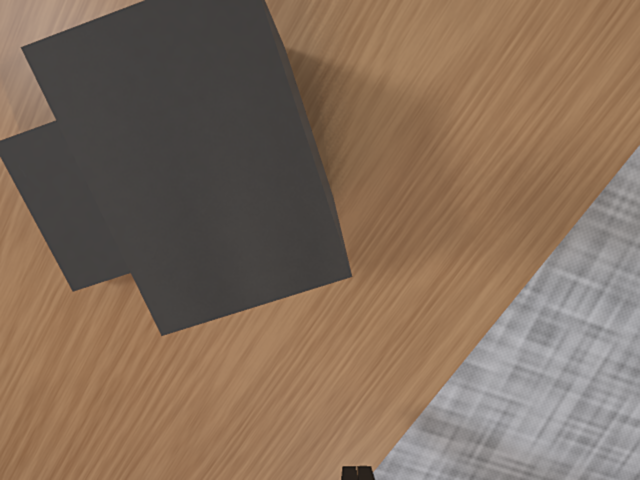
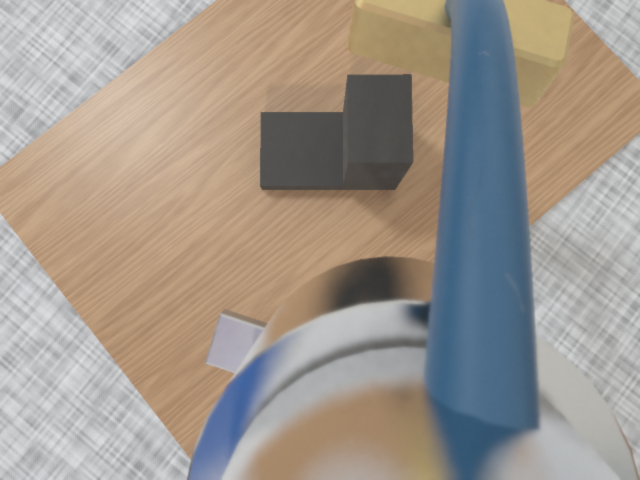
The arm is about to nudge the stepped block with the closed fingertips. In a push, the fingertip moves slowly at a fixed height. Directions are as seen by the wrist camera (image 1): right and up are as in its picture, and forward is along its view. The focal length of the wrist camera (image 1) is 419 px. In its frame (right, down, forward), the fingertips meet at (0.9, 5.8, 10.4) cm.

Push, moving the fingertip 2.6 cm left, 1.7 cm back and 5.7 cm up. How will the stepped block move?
It slides along with almost no turn.

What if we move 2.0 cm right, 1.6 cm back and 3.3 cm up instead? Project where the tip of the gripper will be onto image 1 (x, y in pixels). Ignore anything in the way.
(458, 357)
